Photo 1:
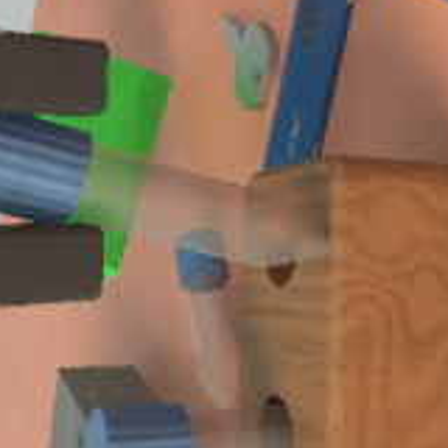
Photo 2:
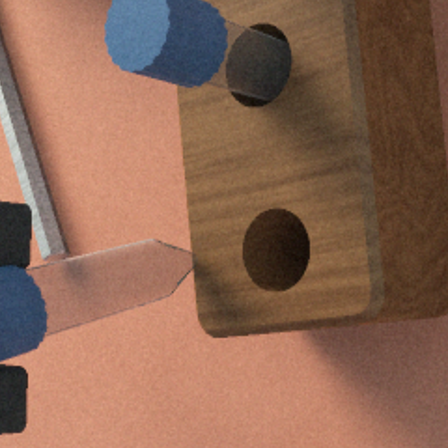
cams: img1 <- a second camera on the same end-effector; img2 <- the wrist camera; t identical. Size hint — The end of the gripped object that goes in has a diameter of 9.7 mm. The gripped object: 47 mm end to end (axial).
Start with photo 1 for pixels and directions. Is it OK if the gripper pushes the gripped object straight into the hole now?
No. Swing the gripped object's tail end 12° toward the bottom of the picture, pivoting on its leading end. Shift the gripped object 16.9 mm away from the viewer. Then slide it straight in.
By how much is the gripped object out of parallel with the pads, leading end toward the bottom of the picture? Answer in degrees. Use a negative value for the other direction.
+15
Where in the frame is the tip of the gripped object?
(326,246)
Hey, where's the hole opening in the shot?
(280,244)
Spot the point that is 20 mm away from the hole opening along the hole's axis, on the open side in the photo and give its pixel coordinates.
(151,240)
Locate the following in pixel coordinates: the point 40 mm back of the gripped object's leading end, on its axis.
(34,169)
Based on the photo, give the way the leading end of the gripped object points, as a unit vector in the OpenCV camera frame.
[0.83, 0.28, 0.48]
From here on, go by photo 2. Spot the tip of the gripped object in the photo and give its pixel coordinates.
(192,259)
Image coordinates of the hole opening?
(275,250)
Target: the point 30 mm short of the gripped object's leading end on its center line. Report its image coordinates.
(48,299)
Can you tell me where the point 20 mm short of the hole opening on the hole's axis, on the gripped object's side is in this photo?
(187,246)
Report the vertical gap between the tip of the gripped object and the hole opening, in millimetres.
0.4 mm
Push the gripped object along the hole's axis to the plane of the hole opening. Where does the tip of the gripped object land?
(193,259)
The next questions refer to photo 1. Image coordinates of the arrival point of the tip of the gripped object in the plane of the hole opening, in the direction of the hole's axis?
(329,246)
